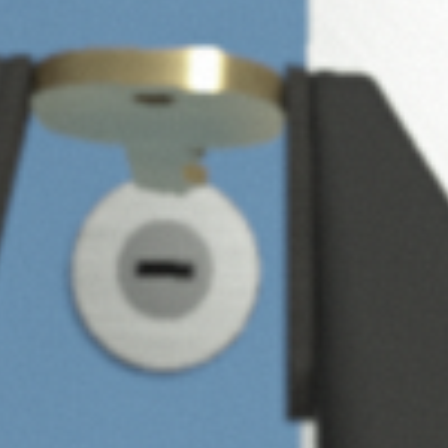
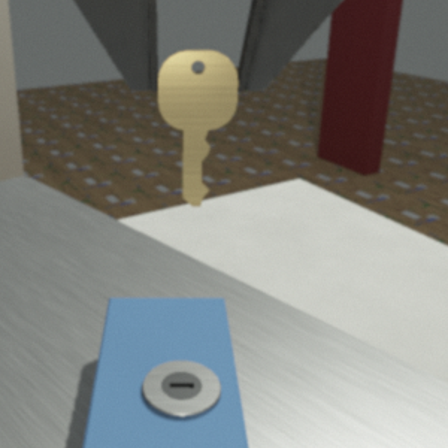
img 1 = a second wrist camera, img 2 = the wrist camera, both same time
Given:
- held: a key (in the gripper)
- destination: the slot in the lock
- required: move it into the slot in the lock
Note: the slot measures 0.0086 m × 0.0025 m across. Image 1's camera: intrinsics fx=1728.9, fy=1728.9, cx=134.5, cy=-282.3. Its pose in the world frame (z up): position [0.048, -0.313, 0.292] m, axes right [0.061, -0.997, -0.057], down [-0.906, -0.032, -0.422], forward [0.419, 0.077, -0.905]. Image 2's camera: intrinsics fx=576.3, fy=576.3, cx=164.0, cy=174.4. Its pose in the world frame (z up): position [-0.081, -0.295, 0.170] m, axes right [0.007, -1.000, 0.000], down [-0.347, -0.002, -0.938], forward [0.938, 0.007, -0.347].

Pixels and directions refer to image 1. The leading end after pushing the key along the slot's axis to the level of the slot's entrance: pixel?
[191, 269]
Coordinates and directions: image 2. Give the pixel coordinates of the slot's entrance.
[181, 385]
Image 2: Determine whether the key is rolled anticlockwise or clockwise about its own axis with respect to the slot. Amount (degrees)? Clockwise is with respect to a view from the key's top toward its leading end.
0.4 degrees anticlockwise
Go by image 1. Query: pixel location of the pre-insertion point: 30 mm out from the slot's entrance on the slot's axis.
[155, 238]
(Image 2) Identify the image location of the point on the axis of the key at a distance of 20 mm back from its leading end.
[197, 142]
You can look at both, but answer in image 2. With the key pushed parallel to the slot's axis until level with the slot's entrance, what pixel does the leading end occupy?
[192, 385]
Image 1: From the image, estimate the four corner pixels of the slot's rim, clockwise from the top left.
[136, 258], [194, 262], [194, 280], [134, 276]
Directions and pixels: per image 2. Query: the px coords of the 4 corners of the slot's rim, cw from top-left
[169, 382], [193, 383], [194, 388], [169, 387]
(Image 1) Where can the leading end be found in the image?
[174, 185]
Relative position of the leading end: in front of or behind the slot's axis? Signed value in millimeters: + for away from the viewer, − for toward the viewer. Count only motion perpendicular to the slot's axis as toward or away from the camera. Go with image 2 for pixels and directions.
0.4
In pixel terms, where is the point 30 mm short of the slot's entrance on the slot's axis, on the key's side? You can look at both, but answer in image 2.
[182, 311]
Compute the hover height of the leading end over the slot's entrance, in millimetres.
67.9
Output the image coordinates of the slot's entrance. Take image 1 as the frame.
[165, 269]
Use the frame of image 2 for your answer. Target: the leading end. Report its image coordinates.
[196, 205]
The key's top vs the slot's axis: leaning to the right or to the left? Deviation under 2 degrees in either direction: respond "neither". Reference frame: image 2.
neither
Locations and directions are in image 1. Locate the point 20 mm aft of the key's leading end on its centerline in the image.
[166, 141]
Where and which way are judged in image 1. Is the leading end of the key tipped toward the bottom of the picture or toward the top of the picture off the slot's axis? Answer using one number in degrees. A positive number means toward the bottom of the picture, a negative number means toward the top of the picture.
2.2
